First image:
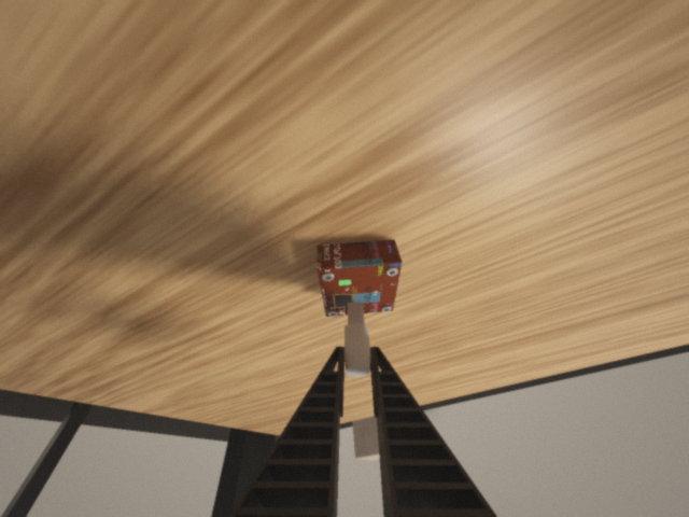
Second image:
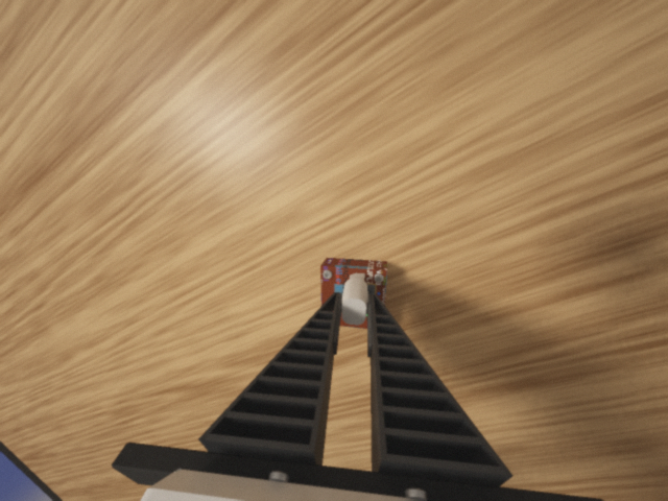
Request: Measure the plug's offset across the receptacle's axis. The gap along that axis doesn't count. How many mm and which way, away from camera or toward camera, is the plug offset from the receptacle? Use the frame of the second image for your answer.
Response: 7.2 mm toward the camera.

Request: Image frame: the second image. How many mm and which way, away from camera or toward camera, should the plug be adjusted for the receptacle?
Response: 7.2 mm away from the camera.

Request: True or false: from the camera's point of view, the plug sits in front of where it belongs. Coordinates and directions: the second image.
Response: True

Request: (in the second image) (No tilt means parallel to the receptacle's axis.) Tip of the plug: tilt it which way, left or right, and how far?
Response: 4° to the right

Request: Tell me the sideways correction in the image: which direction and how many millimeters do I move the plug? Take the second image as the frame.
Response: Right, 8.6 mm
